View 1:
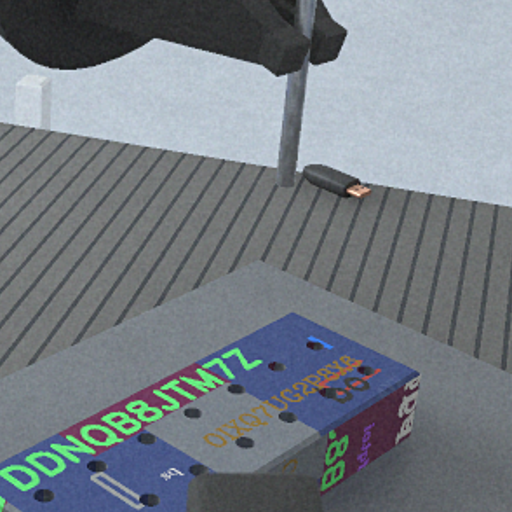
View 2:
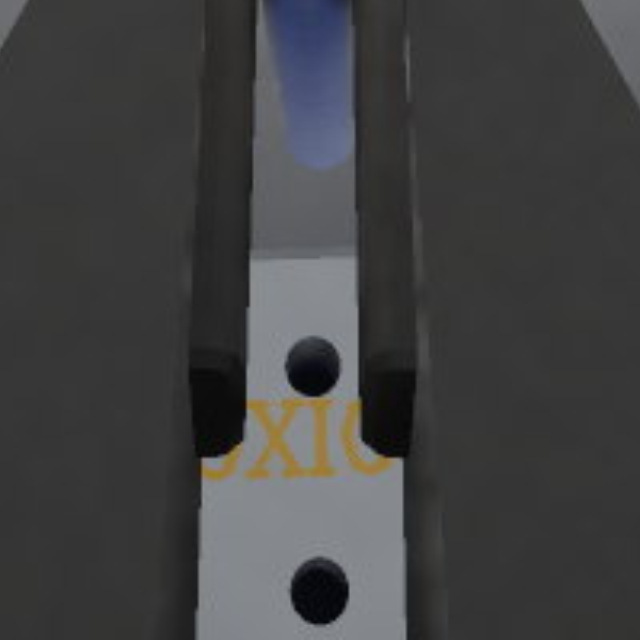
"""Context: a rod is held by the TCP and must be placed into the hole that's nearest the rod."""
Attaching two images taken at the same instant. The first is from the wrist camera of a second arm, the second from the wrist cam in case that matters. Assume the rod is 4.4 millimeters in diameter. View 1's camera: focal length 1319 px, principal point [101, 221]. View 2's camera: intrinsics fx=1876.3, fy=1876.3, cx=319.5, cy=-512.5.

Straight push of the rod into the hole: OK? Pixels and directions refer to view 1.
No. Swing the rod's upper end 2° toward the viewer, pivoting on its tip. Move the rod 3 mm to the left and 2 mm away from the viewer. Then guide it straight in.
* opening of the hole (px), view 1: [245, 442]
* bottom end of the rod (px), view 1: [284, 184]
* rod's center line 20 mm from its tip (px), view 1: [294, 101]
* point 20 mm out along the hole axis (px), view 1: [252, 375]
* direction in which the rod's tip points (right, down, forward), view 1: [-0.05, 0.92, 0.39]
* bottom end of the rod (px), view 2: [320, 132]
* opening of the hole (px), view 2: [313, 366]
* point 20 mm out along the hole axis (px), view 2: [314, 331]
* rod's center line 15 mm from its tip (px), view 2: [314, 67]
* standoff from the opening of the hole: 73 mm
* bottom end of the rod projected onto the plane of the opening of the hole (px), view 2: [313, 328]
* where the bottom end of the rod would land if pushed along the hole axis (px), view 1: [254, 448]

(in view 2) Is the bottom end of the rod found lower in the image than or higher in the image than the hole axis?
higher

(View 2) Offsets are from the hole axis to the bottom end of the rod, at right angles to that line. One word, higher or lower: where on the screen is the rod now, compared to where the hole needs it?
higher
